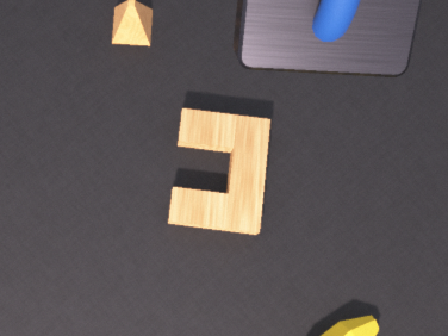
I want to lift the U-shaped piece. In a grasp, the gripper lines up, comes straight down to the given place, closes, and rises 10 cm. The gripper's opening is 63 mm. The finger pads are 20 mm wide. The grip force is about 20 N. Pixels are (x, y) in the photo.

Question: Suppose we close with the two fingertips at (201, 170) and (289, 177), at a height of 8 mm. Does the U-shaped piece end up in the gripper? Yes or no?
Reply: Yes
